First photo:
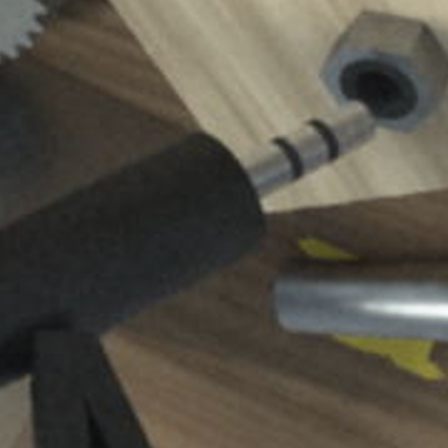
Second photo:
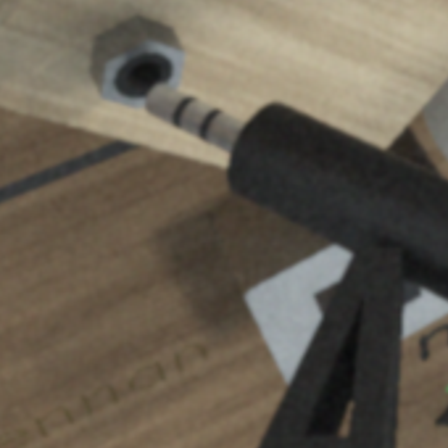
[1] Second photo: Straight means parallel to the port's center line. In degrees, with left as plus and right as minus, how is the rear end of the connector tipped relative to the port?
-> -30°

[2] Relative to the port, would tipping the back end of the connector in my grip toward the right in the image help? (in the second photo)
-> No

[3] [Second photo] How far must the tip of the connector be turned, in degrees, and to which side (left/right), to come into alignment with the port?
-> 30 degrees, right
